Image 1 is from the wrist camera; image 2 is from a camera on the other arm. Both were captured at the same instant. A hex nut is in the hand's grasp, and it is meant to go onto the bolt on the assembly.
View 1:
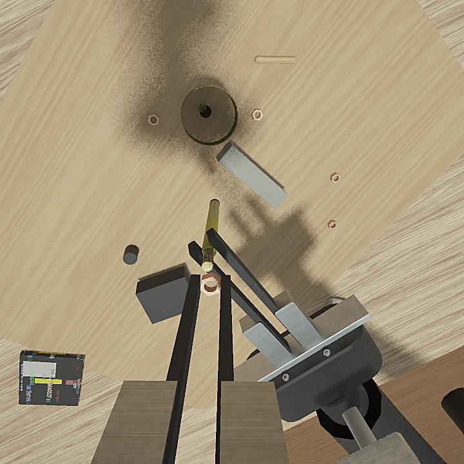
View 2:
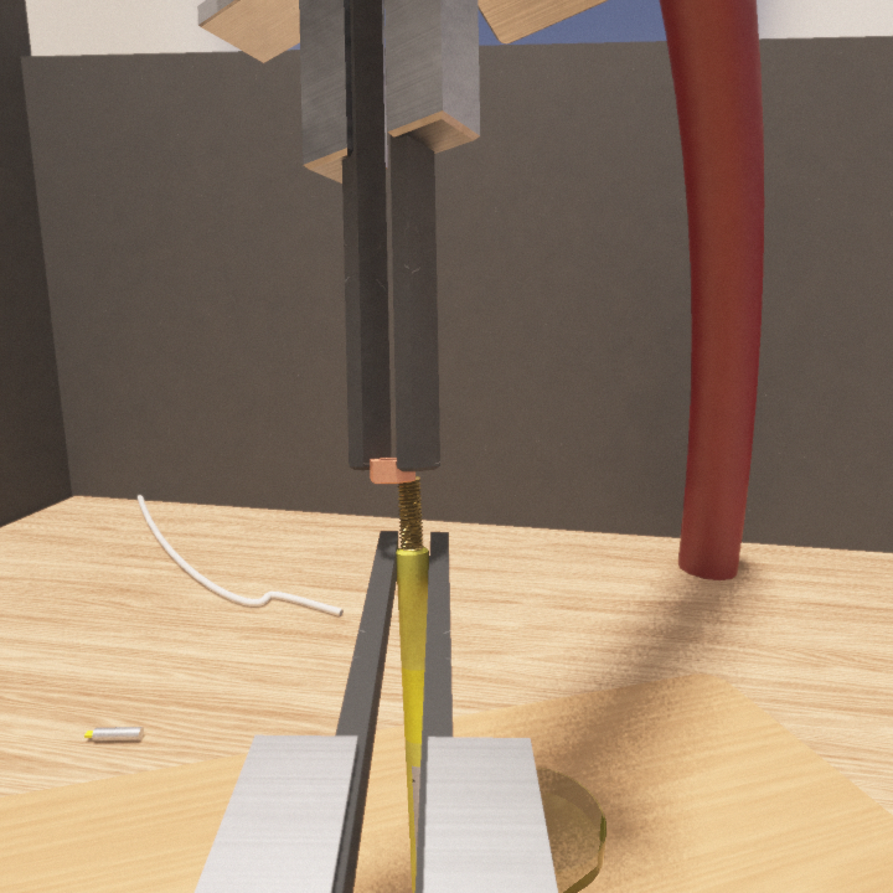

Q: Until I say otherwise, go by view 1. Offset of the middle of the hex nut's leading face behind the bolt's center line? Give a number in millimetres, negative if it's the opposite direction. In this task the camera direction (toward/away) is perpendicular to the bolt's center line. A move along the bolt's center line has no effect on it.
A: 8
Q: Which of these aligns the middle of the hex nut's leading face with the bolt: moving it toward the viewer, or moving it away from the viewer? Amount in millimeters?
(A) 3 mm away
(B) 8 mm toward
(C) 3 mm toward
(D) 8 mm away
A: B
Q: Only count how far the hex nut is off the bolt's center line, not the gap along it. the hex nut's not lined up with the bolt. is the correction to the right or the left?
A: to the left
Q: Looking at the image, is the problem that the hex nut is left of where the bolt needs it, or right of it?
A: It's right of it.
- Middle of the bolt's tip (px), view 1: (207, 266)
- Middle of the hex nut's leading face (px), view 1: (211, 281)
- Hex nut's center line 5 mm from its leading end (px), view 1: (210, 286)
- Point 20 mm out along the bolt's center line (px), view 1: (204, 287)
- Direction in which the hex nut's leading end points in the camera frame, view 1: [-0.02, -0.35, 0.94]
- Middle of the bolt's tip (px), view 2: (408, 477)
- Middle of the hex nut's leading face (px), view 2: (392, 481)
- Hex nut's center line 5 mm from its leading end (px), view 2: (391, 459)
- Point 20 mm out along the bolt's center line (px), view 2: (404, 395)
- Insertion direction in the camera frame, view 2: [0.04, 1.00, 0.06]
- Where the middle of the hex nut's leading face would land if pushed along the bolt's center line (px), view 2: (392, 482)
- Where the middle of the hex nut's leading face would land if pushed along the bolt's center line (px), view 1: (211, 281)
